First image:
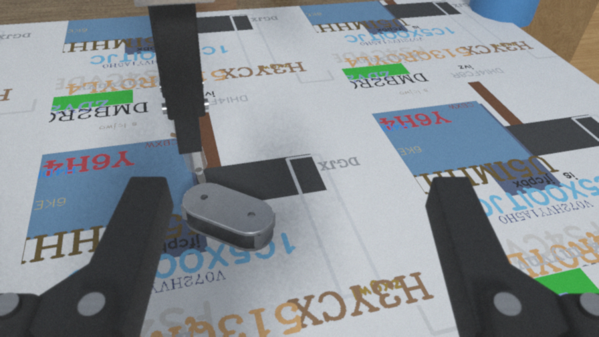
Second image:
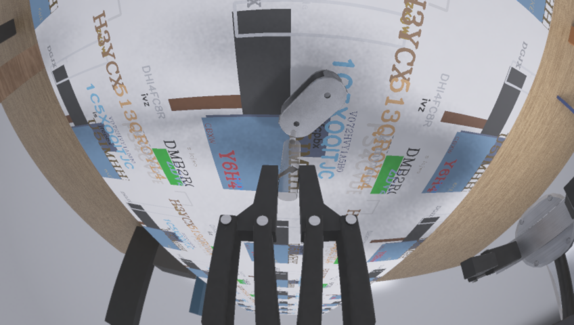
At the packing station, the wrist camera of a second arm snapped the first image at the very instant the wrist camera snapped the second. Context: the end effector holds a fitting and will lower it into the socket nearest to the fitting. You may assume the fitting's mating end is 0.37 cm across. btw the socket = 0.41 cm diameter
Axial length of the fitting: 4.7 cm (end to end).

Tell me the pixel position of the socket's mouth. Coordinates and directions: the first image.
(204, 197)

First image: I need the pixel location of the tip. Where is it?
(203, 183)

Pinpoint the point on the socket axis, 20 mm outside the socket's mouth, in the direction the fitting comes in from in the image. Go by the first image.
(200, 169)

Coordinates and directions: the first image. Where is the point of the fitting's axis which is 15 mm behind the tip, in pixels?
(196, 162)

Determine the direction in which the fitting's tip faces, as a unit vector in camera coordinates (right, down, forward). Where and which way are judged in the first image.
[0.10, 0.75, 0.66]

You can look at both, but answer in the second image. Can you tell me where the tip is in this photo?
(293, 130)

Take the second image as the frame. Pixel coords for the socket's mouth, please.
(296, 123)

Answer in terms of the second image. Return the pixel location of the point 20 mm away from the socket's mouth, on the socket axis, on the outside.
(295, 142)

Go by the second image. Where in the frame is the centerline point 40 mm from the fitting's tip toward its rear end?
(288, 184)

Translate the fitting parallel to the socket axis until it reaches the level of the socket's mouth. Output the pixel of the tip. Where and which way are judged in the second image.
(293, 123)

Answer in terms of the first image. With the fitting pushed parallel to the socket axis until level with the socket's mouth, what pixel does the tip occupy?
(204, 194)

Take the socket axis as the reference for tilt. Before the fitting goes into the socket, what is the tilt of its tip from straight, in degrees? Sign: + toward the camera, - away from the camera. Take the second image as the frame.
+8°

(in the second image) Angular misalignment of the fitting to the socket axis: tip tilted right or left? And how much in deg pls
Right, 2 degrees
